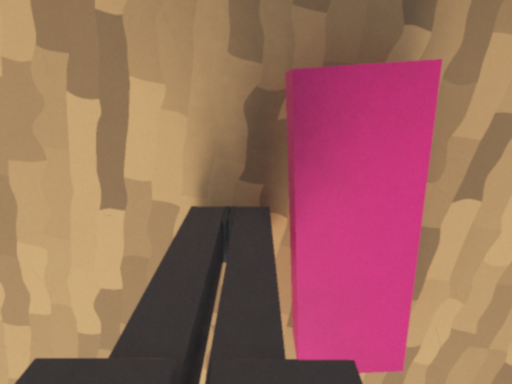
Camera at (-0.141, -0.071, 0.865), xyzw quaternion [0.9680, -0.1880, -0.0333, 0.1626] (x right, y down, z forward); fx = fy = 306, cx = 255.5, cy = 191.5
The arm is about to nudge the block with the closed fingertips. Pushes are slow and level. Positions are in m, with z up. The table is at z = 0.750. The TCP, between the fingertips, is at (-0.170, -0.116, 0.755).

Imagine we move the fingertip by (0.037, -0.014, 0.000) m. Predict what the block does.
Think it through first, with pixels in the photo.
The push goes from (231, 225) to (331, 222).
In the photo, it goes mostly right.
The center of mass is at (347, 231). Projected to the push's height, it's at (343, 224).
The push's line passes through the center of mass.
Pushing right, through the center of mass, slides it with almost no turn.
Answer: It slides along with almost no turn.

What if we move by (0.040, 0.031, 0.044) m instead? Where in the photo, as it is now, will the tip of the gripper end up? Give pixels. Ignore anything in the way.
(328, 128)
